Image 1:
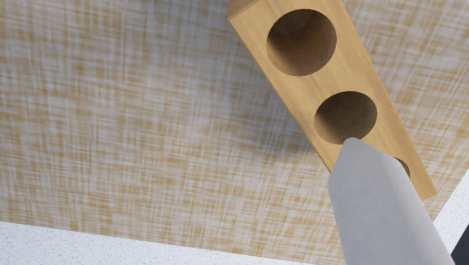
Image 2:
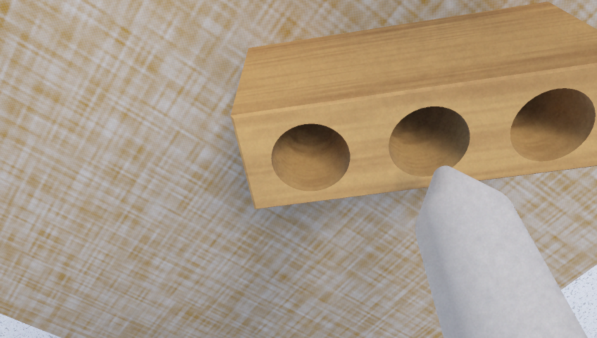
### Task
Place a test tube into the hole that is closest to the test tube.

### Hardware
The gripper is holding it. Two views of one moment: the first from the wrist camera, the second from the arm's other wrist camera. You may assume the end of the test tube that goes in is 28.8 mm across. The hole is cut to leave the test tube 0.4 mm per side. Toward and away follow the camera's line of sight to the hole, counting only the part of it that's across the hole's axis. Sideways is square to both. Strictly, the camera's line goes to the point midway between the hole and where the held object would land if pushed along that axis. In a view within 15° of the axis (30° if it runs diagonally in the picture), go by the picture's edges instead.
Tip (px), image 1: (351, 144)
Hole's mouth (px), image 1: (345, 119)
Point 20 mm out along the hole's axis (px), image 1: (356, 142)
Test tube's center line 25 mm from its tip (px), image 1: (365, 181)
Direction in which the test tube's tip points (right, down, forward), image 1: [0.04, -0.54, 0.84]
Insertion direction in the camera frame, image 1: [0.01, -0.54, 0.84]
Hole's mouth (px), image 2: (429, 142)
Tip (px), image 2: (444, 174)
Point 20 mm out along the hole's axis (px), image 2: (442, 172)
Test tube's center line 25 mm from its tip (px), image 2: (463, 222)
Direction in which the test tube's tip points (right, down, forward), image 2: [0.01, -0.56, 0.83]
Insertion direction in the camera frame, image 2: [0.00, -0.54, 0.84]
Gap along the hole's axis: 18.3 mm
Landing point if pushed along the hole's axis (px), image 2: (431, 147)
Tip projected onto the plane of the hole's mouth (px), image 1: (342, 122)
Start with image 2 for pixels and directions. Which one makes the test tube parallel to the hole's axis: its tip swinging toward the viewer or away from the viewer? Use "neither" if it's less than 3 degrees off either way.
neither
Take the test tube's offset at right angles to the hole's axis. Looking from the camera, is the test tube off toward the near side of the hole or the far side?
Far side
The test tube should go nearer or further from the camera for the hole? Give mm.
Nearer, 2.3 mm.
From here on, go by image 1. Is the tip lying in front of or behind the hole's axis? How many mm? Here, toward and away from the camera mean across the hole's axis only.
1.1 mm behind
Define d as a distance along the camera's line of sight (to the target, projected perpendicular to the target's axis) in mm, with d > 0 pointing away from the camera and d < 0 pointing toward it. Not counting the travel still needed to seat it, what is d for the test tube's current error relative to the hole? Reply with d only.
1.1
